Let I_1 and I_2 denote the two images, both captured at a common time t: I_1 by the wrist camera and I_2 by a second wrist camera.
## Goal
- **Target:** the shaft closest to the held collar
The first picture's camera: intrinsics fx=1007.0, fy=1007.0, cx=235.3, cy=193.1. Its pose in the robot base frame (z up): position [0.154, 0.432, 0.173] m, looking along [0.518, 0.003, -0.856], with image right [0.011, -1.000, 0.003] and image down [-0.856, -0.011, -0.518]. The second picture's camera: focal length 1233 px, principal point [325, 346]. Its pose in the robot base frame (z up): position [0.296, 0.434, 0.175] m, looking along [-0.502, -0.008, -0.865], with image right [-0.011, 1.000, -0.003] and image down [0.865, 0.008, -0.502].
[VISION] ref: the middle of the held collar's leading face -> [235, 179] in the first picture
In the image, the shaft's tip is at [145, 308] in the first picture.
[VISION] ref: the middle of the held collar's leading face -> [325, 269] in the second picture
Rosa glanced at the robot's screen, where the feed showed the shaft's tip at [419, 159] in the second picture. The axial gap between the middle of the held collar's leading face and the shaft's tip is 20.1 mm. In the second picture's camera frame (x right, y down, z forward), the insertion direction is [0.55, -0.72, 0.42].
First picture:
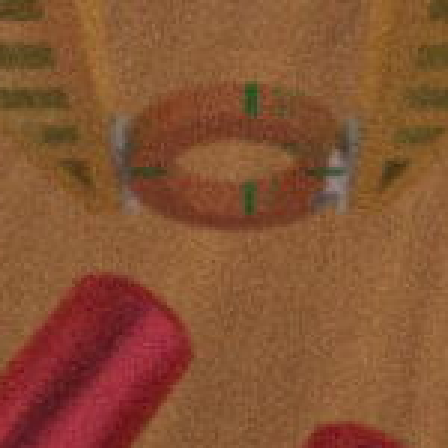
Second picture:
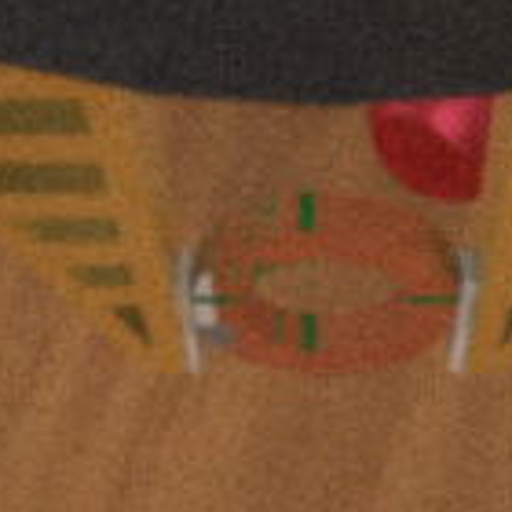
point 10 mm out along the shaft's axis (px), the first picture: [192, 247]
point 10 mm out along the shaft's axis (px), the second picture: [373, 217]
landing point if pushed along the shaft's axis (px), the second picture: [421, 146]
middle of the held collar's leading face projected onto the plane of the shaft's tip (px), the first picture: [143, 299]

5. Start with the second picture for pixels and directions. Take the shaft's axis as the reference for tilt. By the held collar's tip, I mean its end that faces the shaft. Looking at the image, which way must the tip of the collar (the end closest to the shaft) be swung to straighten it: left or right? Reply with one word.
right

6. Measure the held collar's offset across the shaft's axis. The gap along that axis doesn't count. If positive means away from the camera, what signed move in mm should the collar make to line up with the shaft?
+2.2 mm

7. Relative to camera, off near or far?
Near

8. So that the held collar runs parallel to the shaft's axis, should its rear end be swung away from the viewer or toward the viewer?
away

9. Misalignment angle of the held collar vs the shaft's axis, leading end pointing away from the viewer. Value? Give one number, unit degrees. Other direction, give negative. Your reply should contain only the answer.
13.2

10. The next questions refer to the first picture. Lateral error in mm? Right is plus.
-0.8 mm

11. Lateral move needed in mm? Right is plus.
0.8 mm
